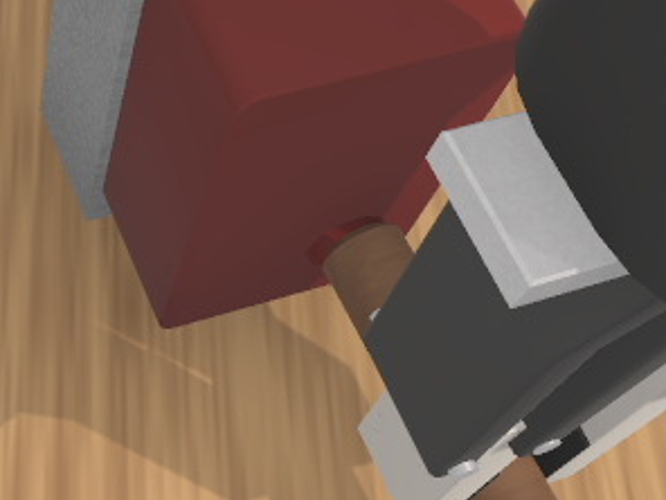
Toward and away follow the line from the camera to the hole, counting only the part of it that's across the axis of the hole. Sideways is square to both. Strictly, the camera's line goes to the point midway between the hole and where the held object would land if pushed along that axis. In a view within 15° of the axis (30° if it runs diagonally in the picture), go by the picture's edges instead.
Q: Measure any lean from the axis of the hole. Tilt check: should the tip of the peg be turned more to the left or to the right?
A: right
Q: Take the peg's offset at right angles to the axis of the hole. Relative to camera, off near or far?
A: Near
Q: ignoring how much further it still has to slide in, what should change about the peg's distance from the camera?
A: make it farther
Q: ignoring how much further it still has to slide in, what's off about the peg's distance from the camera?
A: it's too close
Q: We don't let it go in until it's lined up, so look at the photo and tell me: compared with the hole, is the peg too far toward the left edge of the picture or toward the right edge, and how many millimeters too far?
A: Toward the right edge, 2 mm
